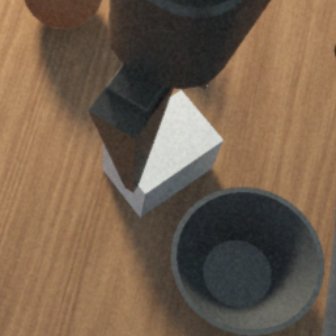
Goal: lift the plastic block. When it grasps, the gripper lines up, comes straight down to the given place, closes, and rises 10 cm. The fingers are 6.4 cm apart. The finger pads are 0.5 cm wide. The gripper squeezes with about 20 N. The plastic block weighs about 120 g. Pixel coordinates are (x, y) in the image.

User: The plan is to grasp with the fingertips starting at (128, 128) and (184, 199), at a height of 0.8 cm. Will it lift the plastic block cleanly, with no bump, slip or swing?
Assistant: Yes
